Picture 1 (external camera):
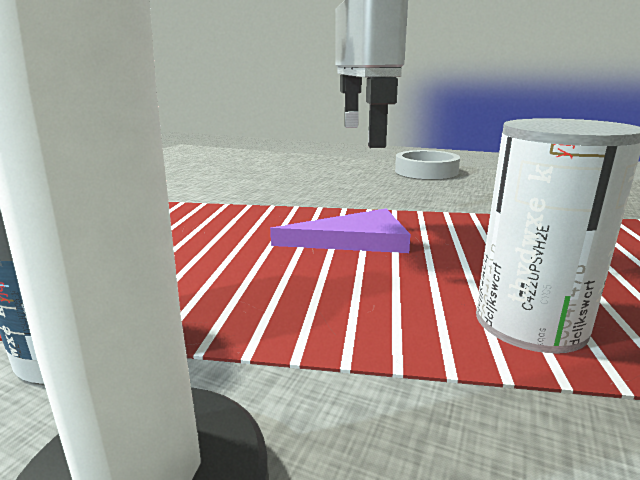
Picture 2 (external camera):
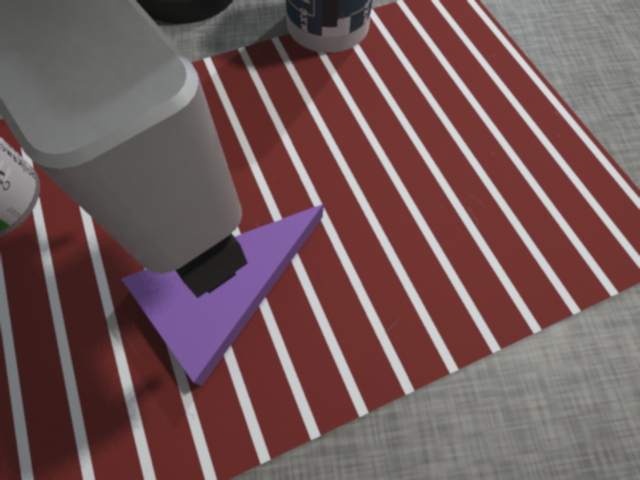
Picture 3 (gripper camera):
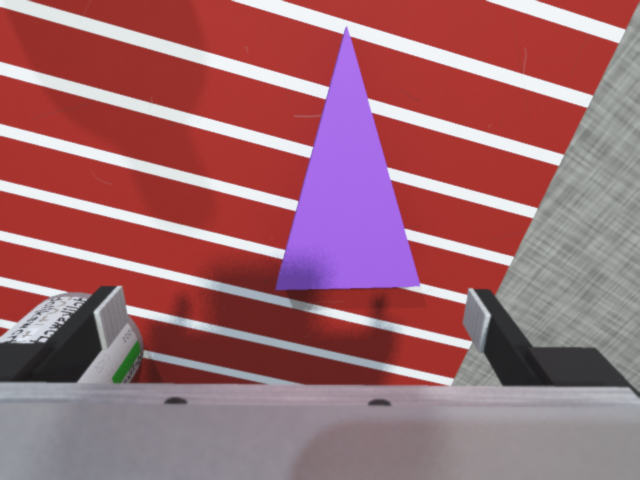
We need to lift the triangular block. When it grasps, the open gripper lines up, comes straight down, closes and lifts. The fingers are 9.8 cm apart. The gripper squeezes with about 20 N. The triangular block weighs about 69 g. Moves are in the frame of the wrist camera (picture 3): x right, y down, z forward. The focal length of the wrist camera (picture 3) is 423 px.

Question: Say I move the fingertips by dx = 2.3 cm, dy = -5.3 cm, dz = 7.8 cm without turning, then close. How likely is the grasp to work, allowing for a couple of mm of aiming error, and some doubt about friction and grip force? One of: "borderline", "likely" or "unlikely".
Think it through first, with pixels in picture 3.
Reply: Open fingertips: (249, 167) and (457, 168)
Their height above the table: 0.8 cm
Way in: clear.
The fingers overlap it by 1.0 cm from their tips.
Width at the pads: 3.9 cm
Once gripped, the pads press on it about 15° from head-on.
Weight: about 69 g
Center of mass: (346, 208), 1.9 cm horizontally from the middle of where it's gripped
The pads can hold that.
Answer: likely
